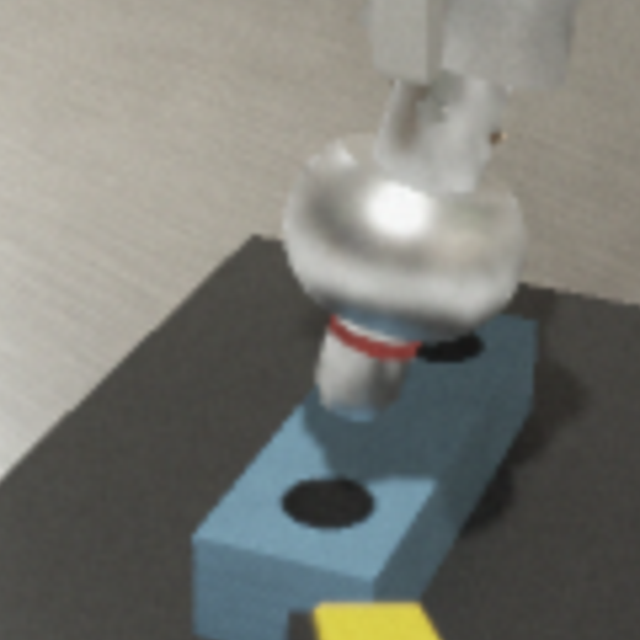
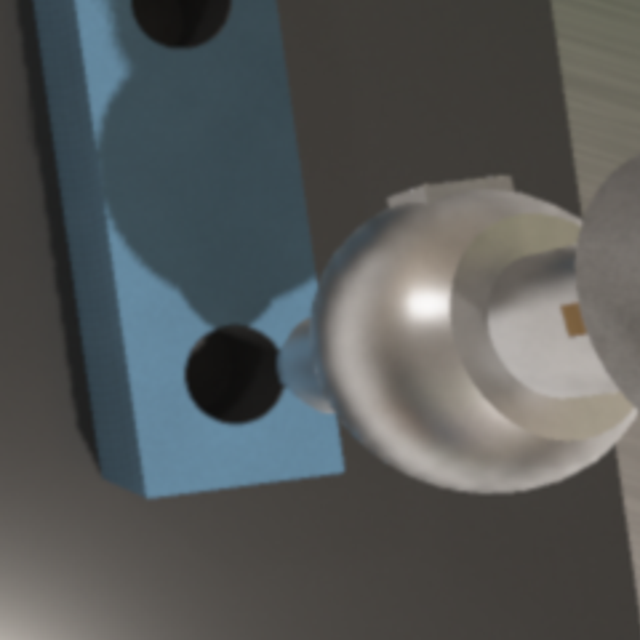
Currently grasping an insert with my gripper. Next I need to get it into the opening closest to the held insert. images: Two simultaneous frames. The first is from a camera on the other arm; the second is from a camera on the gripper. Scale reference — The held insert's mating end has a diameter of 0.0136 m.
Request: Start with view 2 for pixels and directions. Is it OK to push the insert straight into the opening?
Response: No. Tilt the insert's tail end 12 degrees toward the bottom of the picture and 10 degrees to the near side, pivoting on its leading end. Move the insert 2.6 mm toward the bottom of the picture and 1.9 mm to the near side. Then push it straight in.
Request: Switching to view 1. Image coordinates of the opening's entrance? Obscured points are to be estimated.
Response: [328, 502]
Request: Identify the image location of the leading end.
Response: [350, 405]
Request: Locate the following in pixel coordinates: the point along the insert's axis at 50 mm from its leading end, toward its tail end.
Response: [446, 104]
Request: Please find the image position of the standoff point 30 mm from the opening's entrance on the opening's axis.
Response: [331, 335]
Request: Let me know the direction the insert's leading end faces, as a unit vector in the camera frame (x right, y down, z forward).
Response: [-0.22, 0.85, 0.48]
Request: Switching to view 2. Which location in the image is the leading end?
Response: [307, 367]
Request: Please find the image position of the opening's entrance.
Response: [235, 374]
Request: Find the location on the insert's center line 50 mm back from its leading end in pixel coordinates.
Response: [633, 311]
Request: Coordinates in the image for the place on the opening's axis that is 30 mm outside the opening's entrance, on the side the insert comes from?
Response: [337, 392]
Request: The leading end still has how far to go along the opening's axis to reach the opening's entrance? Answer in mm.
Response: 17.3 mm
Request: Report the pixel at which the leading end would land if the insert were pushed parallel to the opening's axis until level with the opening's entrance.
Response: [250, 359]
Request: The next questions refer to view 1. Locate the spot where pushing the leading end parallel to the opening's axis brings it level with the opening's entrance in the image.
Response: [348, 500]
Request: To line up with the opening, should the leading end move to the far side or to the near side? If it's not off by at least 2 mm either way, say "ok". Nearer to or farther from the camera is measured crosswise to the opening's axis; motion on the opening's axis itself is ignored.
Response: ok
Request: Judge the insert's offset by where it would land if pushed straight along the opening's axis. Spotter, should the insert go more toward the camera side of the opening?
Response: Yes
